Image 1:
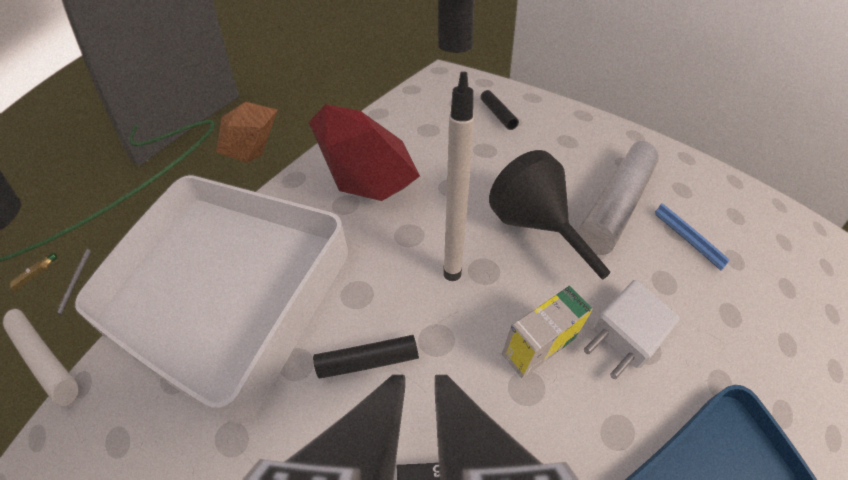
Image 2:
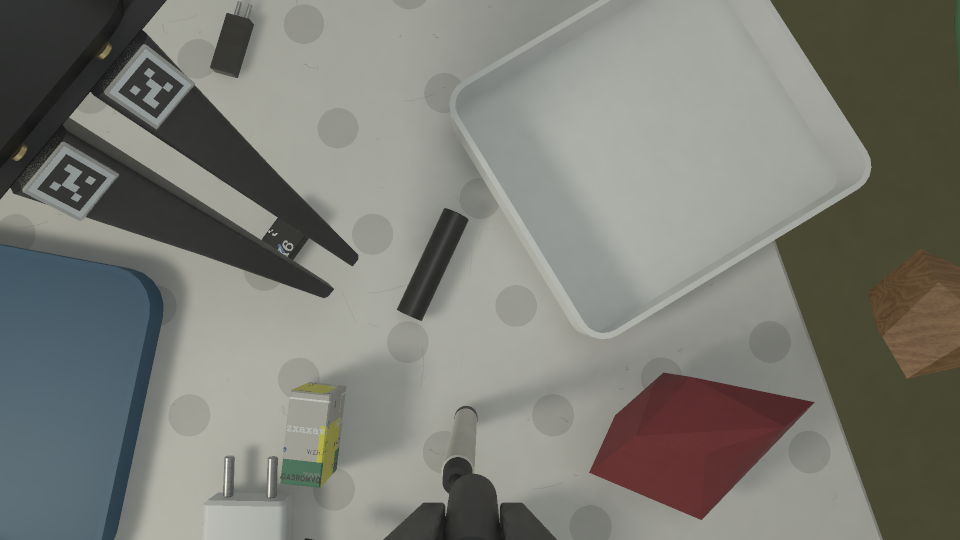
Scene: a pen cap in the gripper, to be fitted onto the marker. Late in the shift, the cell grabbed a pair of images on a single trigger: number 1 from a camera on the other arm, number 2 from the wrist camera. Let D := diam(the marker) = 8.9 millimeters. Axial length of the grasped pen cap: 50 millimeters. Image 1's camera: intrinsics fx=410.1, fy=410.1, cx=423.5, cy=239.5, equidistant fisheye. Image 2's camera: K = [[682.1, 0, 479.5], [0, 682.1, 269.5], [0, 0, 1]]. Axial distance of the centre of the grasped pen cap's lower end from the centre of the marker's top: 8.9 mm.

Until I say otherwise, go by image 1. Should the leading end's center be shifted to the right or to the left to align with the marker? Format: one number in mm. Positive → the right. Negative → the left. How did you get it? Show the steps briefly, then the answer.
Leading end at (455, 46), marker at (463, 72)
Gap along the axis ≈ 8.9 mm
Pushed straight on, it lands at (454, 68)
Its miss has a component of 9.1 px to the left
Scale that way ≈ 2.72 px/mm
Offset = 9.1 / 2.72 = 3.3 mm
Answer: 3.3

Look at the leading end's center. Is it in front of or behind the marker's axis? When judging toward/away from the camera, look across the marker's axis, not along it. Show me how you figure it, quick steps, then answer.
Image 1: leading end at (455, 46), marker at (463, 72)
Image 2: leading end at (472, 497), marker at (455, 488)
Let g be the gap along the axis, d the offset away from image 1's camera, and s the offset to the right in image 1
s ≈ -3.4 mm
In image 1 it looks 9.6 mm out along the axis: 0.9 g + 0.43 d + 0.01 s = 9.6
In image 2 it looks 4.8 mm across the axis (right is positive): 0.82 d - 0.57 s = 4.8
Solving: g = 9.0 mm, d = 3.5 mm
Answer: Behind

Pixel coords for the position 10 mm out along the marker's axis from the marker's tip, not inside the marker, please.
(464, 48)

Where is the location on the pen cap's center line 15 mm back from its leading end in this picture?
(456, 8)

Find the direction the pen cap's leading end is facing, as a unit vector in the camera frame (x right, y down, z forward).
[0.02, 0.66, 0.75]

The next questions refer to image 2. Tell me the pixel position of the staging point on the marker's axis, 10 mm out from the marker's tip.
(453, 498)

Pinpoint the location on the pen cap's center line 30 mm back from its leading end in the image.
(472, 535)

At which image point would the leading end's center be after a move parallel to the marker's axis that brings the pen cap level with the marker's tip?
(473, 488)
